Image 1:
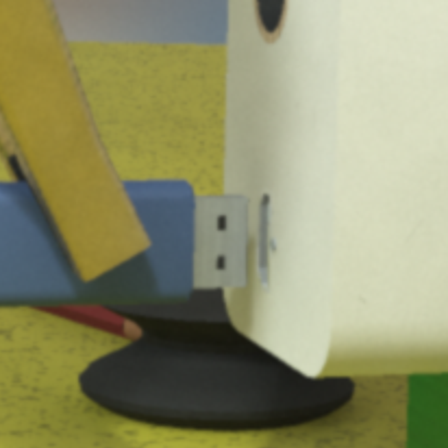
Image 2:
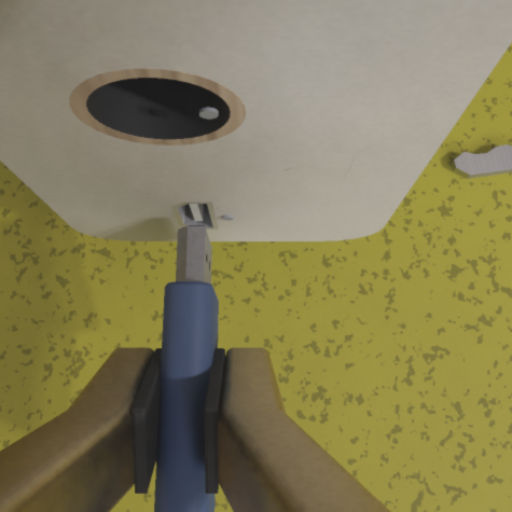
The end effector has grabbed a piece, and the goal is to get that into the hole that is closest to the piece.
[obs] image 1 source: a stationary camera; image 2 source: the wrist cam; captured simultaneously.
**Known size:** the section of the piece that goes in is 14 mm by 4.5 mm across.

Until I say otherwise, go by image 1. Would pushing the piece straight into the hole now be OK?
Yes. It's lined up and straight, so slide it straight in.
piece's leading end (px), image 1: [243, 239]
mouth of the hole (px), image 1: [264, 239]
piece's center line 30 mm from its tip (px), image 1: [55, 243]
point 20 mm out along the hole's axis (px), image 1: [140, 241]
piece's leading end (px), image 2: [195, 236]
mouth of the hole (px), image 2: [195, 216]
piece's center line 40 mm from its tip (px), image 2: [186, 506]
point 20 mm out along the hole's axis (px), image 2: [191, 340]
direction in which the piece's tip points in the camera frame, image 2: [0.00, -0.95, 0.32]
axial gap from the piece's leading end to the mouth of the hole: 0.003 m
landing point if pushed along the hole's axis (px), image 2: [195, 216]
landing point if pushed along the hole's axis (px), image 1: [264, 239]
